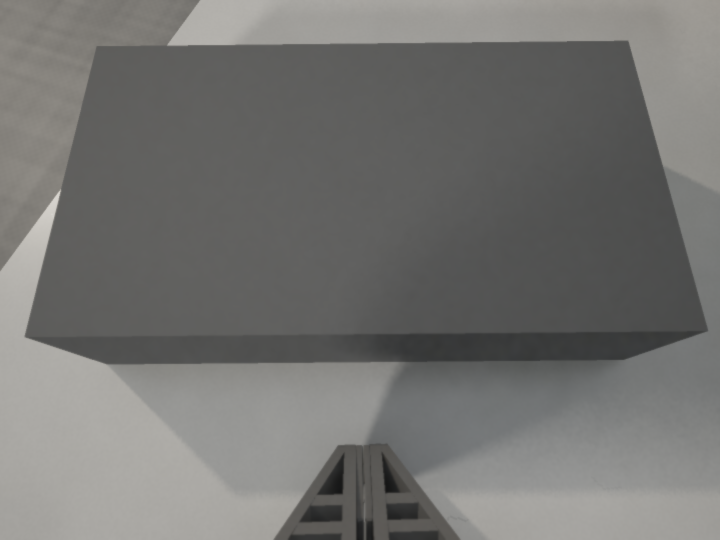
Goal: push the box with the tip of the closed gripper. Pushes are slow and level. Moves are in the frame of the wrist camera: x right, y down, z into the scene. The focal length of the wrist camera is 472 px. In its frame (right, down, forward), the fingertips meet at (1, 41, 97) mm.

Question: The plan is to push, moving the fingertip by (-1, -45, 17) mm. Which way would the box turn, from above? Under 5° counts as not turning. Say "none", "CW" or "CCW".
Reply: none

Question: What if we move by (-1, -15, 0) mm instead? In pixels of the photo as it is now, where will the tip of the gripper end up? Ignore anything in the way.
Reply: (359, 399)

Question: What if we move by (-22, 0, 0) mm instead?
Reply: (258, 470)
